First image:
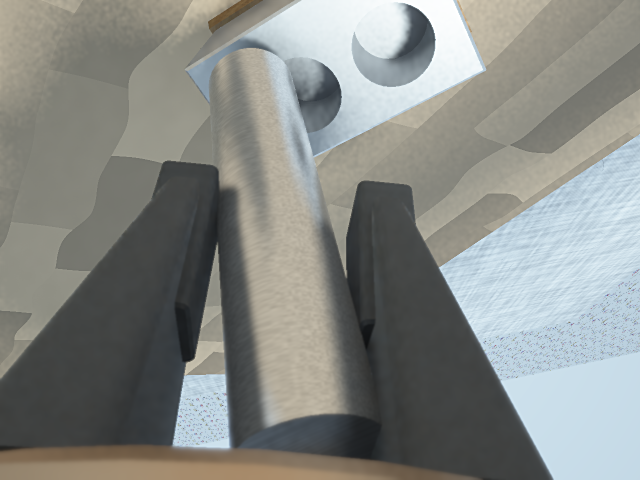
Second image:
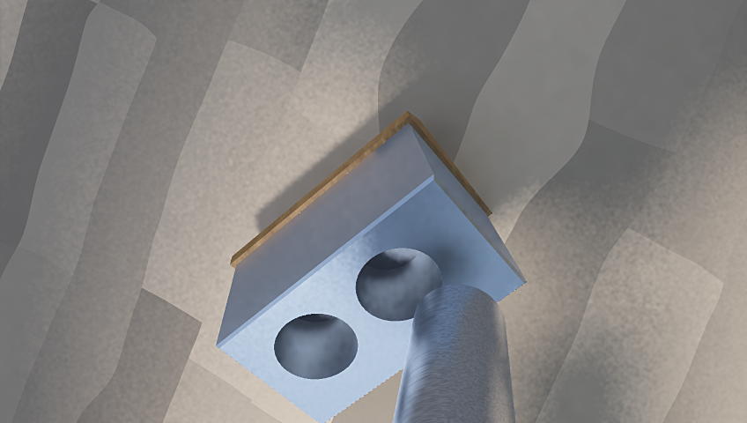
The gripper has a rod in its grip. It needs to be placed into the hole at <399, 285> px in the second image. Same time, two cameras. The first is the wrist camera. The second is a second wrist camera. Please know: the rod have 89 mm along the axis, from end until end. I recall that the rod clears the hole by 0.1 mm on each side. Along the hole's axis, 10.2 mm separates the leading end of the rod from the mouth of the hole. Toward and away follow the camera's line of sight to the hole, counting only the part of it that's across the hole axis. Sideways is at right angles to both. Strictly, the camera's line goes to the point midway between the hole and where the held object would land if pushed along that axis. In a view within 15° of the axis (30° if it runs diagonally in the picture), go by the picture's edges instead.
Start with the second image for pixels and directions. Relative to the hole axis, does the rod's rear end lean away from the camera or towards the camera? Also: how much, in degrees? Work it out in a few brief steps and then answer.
Tip at (458, 325)
20 mm back along its center line: (455, 383)
If it were straight, that would be at (484, 395)
The difference has a component of 15.3 px towards the camera
At about 4.09 px/mm, that's 15.3 / 4.09 = 3.7 mm
Its rear end leans asin(3.7 / 20) = 11° that way, so its tip points away from the camera
So: 11° towards

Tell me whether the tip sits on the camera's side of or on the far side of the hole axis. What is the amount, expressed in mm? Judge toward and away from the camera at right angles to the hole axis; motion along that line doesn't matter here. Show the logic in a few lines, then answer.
The second image: tip at (458, 325), hole at (399, 285)
The first image: tip at (251, 88), hole at (302, 96)
Let g be the gap along the axis, d the offset away from the second image's camera, and s the offset to the right in the second image
s ≈ 10.0 mm
In the second image it looks 10.8 mm out along the axis: 0.57 g + 0.82 d - 0.06 s = 10.8
In the first image it looks 1.3 mm out along the axis: 0.37 g - 0.87 d + 0.34 s = 1.3
Solving: g = 10.3 mm, d = 6.8 mm
So: 6.8 mm to the far side

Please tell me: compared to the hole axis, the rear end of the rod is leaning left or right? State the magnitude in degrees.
12° left
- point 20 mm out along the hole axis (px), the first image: (293, 129)
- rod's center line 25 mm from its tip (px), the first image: (261, 150)
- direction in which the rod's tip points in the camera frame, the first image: [-0.17, -0.69, 0.71]
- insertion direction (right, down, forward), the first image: [0.07, -0.57, 0.82]
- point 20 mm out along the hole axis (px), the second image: (412, 344)
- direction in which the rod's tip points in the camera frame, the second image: [0.17, -0.33, 0.93]
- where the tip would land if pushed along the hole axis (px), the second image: (448, 297)
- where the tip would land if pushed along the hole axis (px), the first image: (258, 73)
